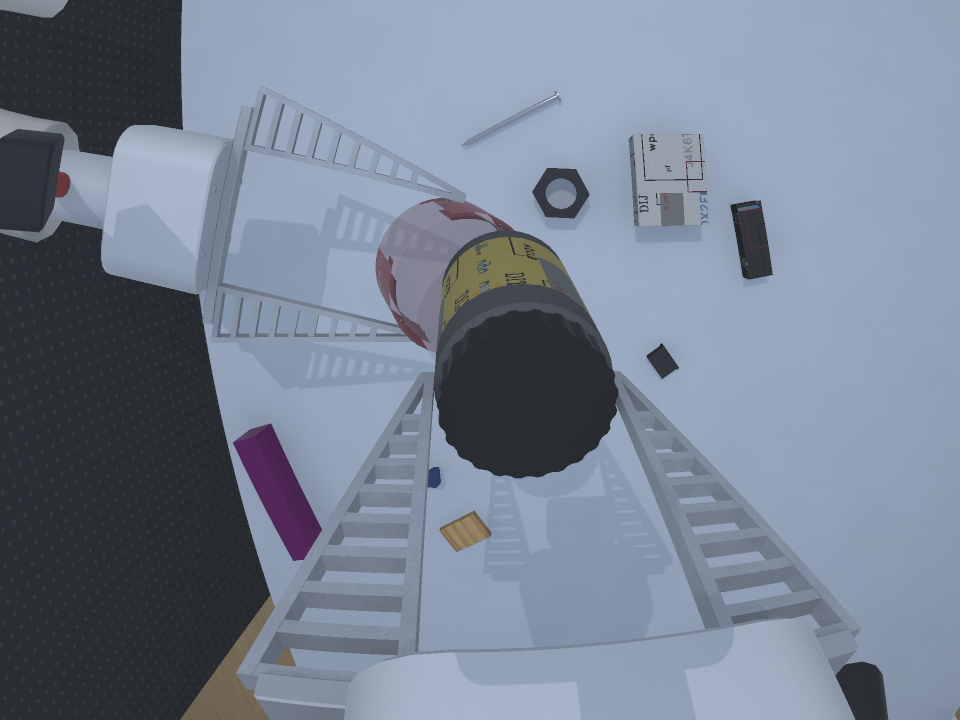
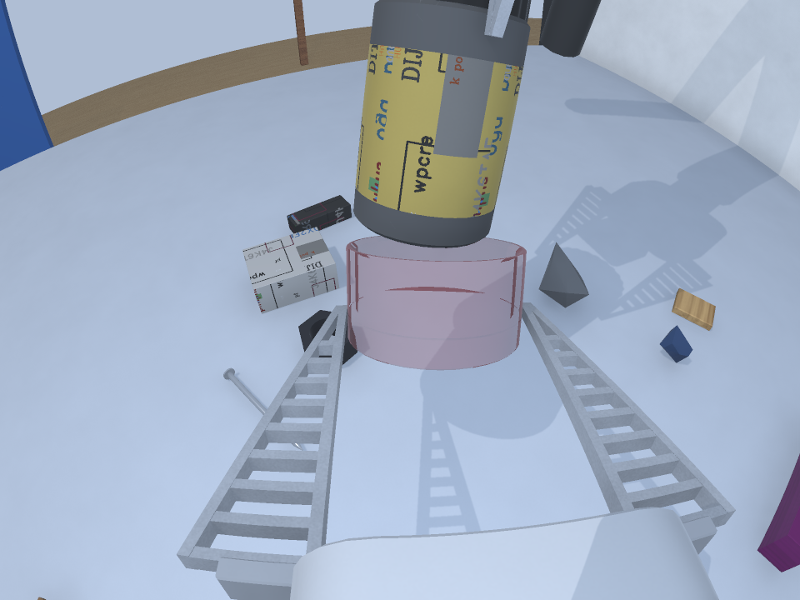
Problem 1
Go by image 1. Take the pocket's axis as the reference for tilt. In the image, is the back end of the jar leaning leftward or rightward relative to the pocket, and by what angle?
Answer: Leftward, 18°
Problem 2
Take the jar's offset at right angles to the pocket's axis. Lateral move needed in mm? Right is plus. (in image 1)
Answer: -18.2 mm
